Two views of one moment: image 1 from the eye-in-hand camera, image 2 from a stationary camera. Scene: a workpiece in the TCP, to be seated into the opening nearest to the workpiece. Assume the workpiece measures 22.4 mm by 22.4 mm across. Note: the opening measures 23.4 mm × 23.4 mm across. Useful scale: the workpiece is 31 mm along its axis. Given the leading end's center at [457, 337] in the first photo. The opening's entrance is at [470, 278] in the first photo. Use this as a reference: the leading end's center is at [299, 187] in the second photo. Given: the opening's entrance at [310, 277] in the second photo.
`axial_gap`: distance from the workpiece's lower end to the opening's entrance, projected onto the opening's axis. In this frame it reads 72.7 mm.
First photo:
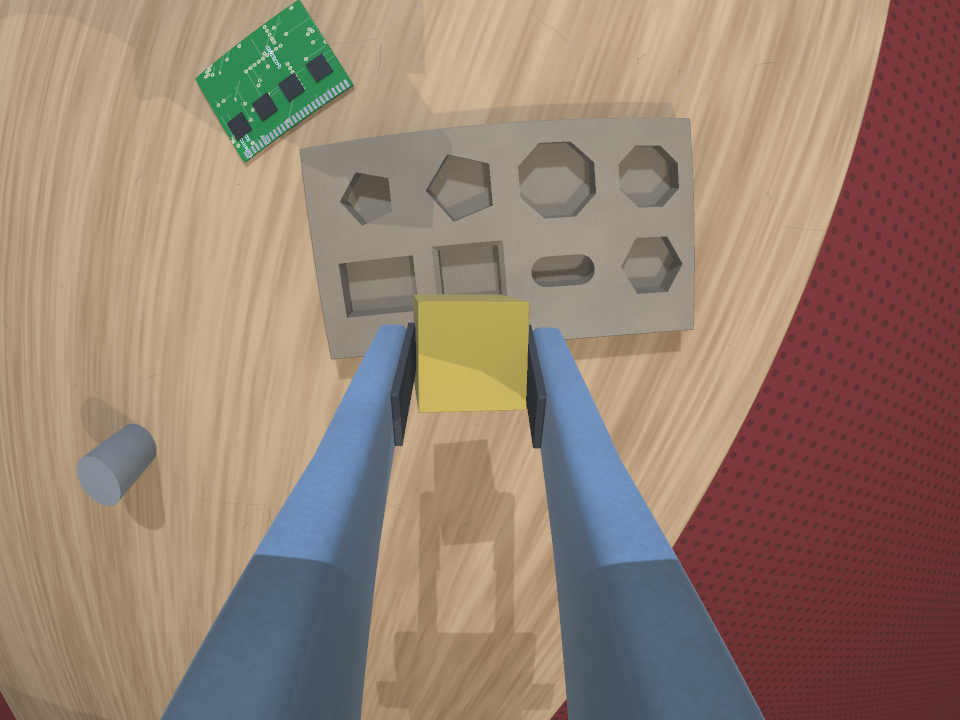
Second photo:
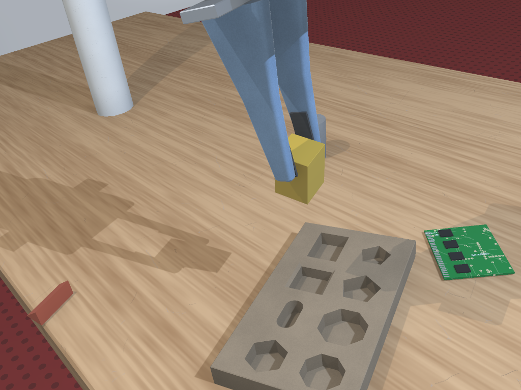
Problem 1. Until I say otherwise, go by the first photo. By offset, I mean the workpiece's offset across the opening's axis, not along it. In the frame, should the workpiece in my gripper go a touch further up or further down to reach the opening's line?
up
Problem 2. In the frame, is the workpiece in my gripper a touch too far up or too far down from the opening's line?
down
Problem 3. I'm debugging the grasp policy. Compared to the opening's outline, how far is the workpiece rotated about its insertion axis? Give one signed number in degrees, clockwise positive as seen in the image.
7°
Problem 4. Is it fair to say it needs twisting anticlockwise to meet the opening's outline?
Yes
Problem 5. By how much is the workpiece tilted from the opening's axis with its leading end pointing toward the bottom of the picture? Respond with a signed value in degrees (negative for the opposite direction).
10
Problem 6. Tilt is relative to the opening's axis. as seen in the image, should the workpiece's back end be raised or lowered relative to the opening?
it should be lowered.
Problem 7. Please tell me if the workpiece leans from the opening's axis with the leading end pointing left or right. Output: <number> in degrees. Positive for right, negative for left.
-9
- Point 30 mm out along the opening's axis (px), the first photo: [468, 295]
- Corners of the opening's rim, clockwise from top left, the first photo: [437, 251], [498, 245], [502, 304], [443, 309]
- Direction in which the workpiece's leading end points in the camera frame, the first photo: [-0.15, -0.17, 0.97]
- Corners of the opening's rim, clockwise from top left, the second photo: [301, 264], [332, 270], [320, 292], [288, 285]
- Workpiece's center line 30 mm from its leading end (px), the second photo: [299, 150]
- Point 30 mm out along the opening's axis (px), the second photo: [306, 243]
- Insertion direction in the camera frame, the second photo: [0.13, 0.84, 0.53]
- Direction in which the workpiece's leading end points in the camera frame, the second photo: [0.06, 0.71, 0.71]
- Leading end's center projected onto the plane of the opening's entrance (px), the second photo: [309, 275]
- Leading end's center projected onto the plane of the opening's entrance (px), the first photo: [465, 282]
